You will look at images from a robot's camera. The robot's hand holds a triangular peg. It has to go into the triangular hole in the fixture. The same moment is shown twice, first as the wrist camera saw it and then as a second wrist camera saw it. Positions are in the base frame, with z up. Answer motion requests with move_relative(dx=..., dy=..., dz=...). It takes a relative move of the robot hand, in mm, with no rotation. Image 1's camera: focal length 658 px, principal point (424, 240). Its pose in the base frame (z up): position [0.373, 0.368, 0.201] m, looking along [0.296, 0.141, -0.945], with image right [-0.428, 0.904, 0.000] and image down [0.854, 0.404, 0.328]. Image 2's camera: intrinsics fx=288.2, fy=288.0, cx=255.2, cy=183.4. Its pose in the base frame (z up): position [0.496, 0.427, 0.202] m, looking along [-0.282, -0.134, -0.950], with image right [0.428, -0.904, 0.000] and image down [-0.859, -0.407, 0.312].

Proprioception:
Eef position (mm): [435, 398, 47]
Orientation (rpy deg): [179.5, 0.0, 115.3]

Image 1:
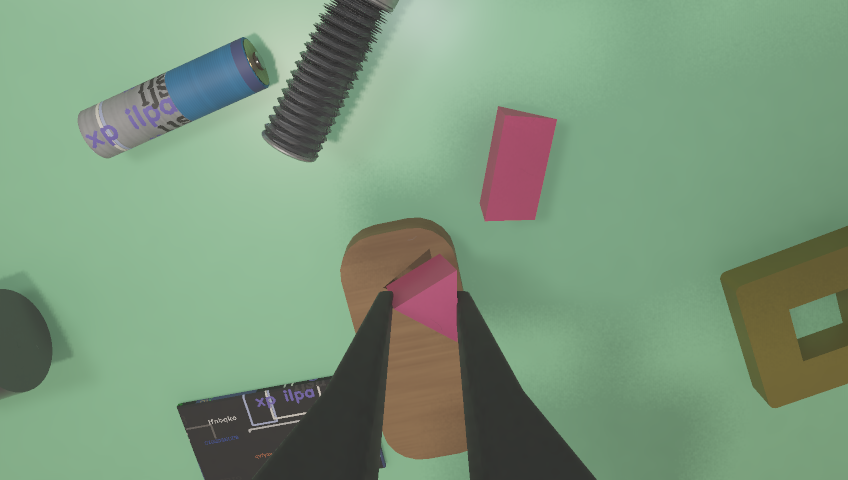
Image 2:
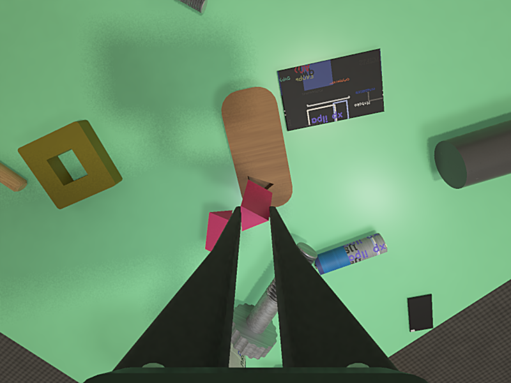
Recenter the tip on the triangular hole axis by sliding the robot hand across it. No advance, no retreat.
move_relative(dx=2, dy=-1, dz=0)
